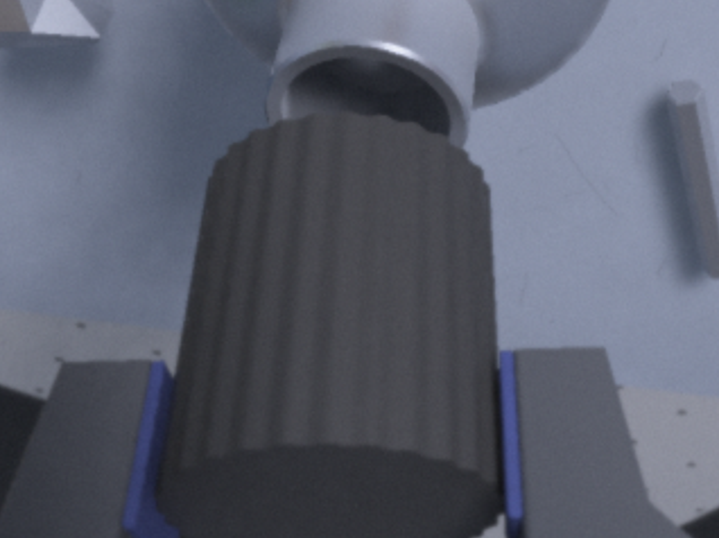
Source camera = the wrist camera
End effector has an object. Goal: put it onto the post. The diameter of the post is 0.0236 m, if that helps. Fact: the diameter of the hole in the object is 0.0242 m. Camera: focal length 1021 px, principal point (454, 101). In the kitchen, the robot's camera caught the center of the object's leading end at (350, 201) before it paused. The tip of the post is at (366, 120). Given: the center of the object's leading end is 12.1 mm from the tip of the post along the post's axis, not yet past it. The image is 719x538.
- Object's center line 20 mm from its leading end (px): (339, 380)
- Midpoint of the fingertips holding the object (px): (340, 385)
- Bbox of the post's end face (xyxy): [267, 45, 465, 185]
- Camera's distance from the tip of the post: 11.6 cm
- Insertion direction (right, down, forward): [0.08, -0.70, 0.71]
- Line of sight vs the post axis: 47°
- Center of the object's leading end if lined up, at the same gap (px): (349, 202)
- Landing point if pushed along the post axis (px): (366, 120)
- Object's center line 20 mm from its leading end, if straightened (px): (316, 370)
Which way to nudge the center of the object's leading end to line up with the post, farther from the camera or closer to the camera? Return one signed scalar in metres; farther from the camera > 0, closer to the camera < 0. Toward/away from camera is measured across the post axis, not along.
0.000
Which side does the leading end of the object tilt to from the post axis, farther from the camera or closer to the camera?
Closer
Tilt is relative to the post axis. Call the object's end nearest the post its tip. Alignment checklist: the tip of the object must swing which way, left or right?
right
